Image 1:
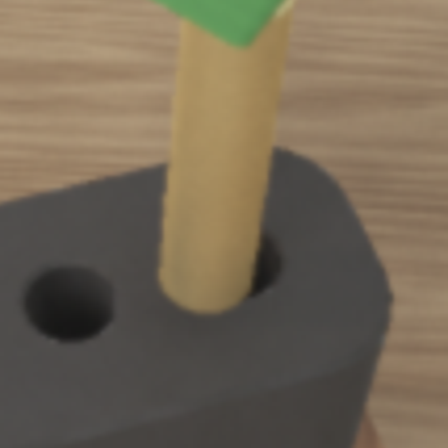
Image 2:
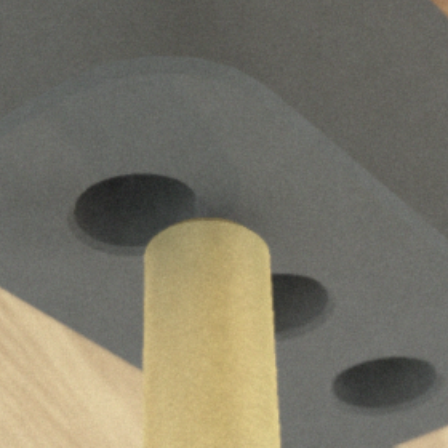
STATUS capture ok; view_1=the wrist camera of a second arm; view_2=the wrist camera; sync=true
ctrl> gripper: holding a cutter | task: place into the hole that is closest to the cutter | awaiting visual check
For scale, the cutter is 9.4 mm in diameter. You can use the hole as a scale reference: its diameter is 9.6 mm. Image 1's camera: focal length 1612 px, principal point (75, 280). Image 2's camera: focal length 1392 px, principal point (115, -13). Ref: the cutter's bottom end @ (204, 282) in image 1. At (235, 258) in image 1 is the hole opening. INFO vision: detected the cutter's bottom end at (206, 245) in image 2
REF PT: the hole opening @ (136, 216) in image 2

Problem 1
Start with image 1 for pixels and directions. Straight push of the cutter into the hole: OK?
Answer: Not yet. Swing the cutter's back end 4 degrees to the near side, pivoting on its leading end. Move the cutter 2.8 mm right and 4.7 mm to the far side. Then guide it straight in.

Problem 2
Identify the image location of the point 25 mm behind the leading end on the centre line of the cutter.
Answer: (225, 107)

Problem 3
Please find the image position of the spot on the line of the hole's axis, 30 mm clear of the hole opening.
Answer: (262, 63)

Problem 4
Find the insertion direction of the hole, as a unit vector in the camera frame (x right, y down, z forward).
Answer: [0.00, 0.57, 0.82]

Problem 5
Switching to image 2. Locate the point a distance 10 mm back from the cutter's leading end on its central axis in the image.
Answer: (209, 364)

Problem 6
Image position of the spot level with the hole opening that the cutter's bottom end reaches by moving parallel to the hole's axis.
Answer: (204, 226)

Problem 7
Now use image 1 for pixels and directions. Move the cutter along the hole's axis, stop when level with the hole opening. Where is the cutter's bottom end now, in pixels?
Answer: (203, 291)

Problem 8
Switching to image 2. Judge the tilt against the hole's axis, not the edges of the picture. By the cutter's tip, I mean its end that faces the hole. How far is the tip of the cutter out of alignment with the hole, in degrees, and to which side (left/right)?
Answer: 4 degrees, right

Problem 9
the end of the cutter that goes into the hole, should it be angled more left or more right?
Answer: left
